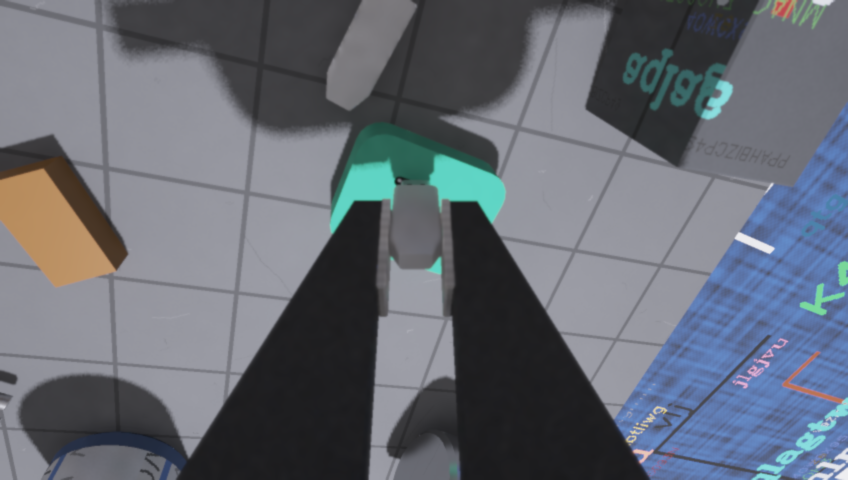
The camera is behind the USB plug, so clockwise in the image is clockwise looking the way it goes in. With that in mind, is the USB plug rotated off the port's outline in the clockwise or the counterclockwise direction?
It's rotated off in the counterclockwise direction.

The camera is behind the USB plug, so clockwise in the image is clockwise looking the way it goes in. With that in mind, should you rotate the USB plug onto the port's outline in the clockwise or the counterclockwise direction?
Rotate it in the clockwise direction.

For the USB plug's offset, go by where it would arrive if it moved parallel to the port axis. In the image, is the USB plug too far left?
No

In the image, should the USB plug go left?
Yes

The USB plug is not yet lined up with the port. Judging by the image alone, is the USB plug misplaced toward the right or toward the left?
Toward the right

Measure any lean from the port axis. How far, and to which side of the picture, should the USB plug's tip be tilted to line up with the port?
8° to the left

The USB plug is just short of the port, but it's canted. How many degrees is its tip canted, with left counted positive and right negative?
-8°
